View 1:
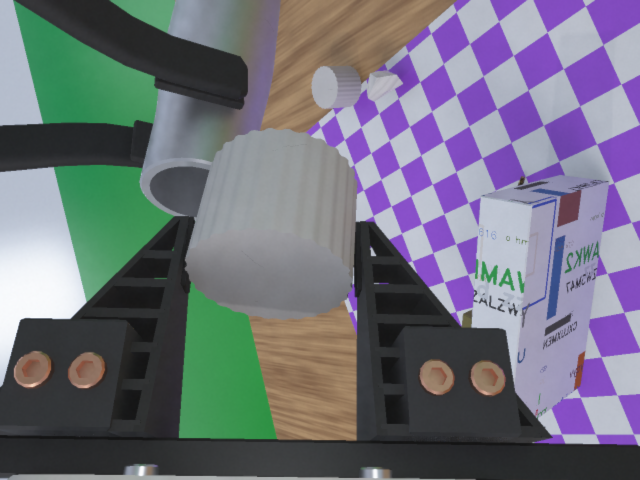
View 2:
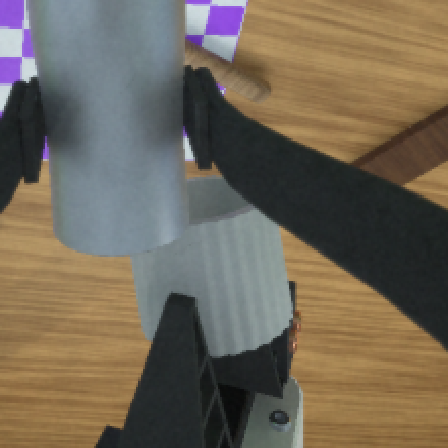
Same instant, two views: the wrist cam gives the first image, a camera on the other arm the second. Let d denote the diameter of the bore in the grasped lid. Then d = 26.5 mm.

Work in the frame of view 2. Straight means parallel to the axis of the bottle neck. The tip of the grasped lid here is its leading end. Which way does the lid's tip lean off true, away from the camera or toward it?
Away
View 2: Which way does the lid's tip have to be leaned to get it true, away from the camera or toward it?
Toward
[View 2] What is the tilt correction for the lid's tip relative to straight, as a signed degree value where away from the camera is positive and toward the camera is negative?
-5°
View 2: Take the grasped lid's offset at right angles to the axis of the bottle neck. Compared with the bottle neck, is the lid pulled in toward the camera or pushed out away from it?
Pushed out
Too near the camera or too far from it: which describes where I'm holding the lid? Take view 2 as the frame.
Too far from it.
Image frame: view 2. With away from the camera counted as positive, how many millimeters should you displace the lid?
-16.4 mm
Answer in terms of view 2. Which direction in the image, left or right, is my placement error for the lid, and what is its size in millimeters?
Right, 15.7 mm
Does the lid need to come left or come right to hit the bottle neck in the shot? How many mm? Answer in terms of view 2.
Left, 15.7 mm
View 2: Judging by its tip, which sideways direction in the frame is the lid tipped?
Left
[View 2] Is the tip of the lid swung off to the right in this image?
No.
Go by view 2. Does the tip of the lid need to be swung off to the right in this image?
Yes.
